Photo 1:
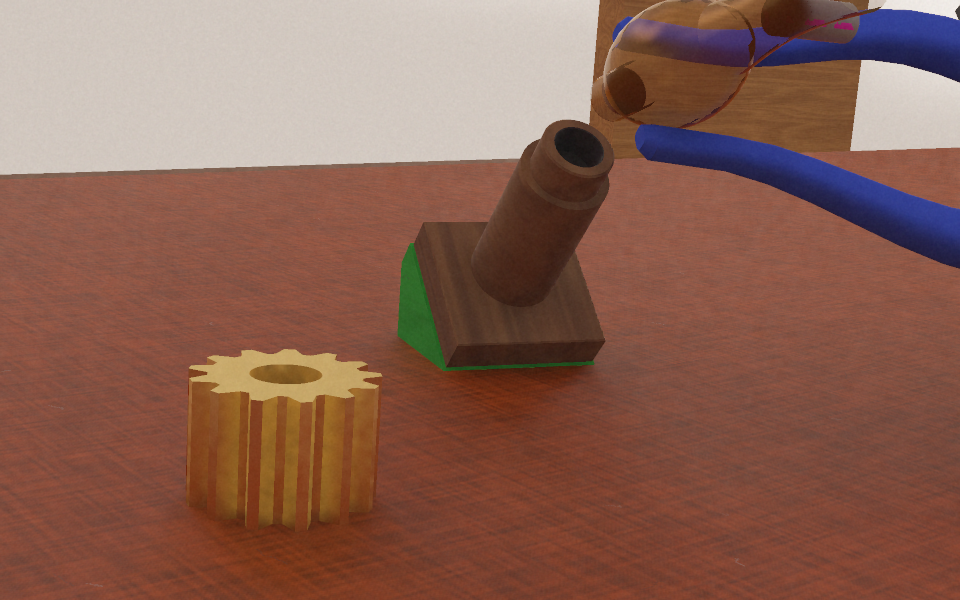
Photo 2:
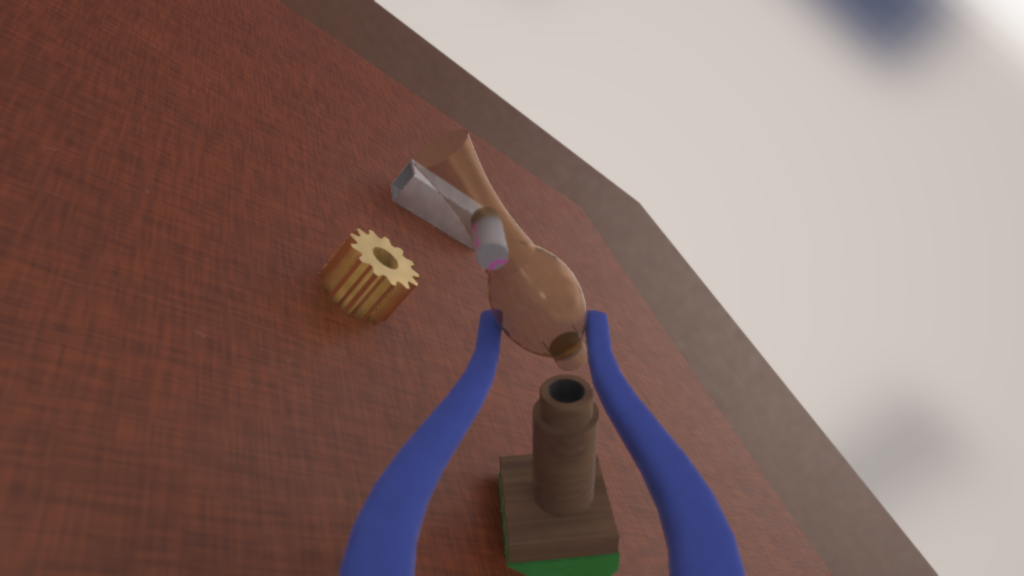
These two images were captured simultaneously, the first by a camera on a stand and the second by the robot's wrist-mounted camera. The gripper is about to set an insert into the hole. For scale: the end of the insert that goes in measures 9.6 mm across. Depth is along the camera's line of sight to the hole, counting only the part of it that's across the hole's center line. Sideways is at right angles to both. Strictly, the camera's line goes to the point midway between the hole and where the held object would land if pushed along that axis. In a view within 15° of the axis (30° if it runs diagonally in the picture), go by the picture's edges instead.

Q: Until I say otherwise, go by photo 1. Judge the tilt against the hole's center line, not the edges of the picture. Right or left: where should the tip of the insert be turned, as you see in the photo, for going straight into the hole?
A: right
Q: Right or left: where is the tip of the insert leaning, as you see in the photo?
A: left
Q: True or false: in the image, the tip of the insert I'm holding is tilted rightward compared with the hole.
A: False
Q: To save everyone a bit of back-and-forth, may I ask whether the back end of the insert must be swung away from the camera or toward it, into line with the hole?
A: Away
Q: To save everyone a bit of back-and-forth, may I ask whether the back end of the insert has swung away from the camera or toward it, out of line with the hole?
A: Toward
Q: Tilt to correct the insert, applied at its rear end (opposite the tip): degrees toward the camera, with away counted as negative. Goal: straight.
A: -19°
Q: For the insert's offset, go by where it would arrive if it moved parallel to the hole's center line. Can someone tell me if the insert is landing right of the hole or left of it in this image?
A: It's landing right of it.
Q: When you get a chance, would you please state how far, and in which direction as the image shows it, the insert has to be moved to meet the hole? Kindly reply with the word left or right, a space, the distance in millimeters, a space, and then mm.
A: left 1 mm
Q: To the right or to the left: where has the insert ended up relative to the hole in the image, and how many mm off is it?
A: To the right, 1 mm
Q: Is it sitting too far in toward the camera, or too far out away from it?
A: Too far out away from it
